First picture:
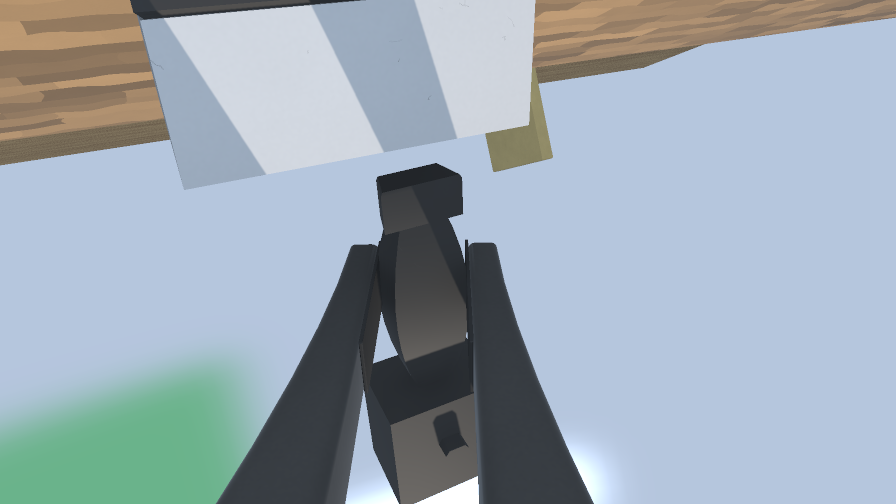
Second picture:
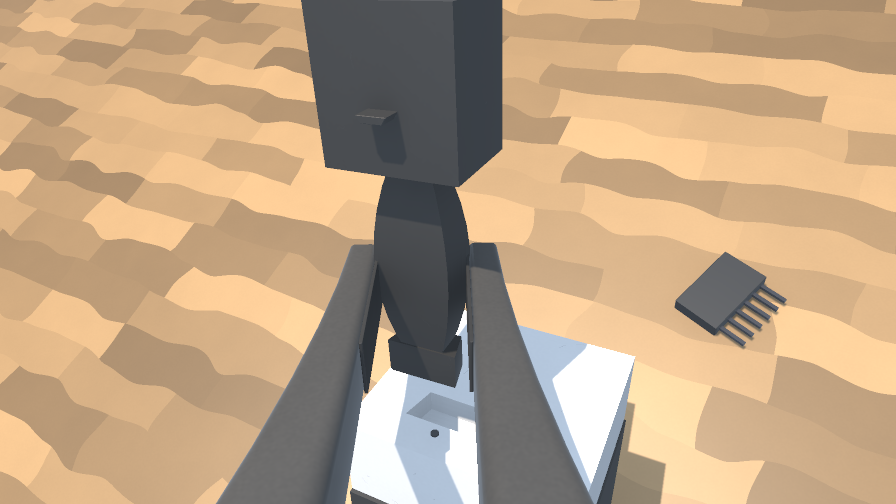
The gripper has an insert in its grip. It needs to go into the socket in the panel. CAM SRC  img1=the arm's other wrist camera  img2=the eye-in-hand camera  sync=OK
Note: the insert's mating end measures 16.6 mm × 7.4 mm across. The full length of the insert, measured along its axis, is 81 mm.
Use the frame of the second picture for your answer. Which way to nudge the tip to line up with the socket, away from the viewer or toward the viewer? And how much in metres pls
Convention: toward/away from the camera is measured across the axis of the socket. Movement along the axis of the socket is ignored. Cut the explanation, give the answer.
0.0024 m toward
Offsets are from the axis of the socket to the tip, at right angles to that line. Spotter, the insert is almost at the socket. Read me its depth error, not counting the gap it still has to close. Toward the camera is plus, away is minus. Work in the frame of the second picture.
-2.4 mm
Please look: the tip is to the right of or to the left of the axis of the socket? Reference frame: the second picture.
left
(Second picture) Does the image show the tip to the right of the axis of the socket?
no
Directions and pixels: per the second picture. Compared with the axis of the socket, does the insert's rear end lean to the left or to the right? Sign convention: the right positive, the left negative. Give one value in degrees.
-1
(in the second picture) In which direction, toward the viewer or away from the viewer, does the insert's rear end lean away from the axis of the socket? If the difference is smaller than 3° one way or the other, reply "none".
none
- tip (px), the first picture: (414, 176)
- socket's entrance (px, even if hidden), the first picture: (388, 121)
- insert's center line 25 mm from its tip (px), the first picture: (422, 283)
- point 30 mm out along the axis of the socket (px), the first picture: (398, 265)
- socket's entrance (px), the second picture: (448, 412)
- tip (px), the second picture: (430, 369)
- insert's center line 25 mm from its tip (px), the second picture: (423, 276)
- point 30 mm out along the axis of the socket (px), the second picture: (446, 310)
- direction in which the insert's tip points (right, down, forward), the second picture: [0.04, 0.88, 0.48]
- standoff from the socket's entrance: 0.0116 m
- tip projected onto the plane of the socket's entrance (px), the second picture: (431, 406)
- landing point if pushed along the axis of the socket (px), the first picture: (411, 117)
